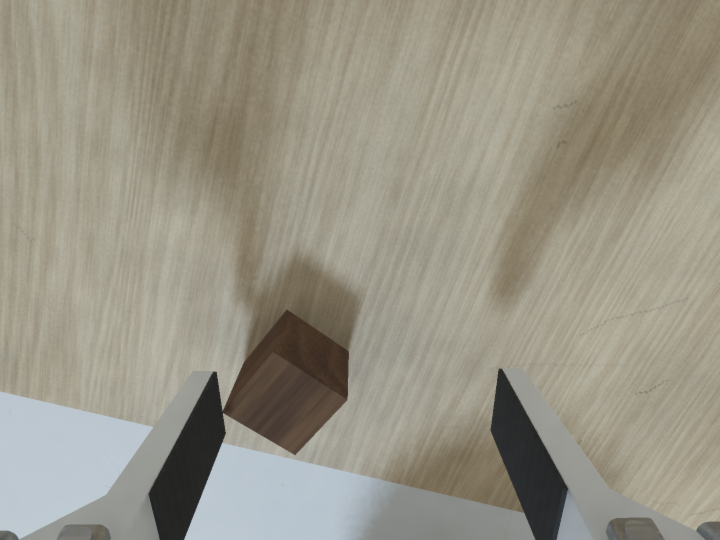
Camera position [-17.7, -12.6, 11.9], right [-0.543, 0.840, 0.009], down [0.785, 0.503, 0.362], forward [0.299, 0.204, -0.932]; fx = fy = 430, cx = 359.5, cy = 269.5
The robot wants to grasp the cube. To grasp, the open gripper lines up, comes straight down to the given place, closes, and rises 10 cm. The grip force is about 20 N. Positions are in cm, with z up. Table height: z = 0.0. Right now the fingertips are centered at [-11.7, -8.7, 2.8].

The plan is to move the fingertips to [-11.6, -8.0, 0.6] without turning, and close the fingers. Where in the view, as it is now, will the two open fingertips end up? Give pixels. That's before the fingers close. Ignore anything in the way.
[261, 369] and [487, 367]

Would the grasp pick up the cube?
No

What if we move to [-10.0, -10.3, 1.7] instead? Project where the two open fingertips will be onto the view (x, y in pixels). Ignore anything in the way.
[154, 393] and [399, 391]

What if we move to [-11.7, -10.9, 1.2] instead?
[167, 330] and [416, 328]

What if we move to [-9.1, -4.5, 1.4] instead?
[315, 486] and [529, 483]

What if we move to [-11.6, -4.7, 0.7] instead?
[350, 416] and [566, 414]
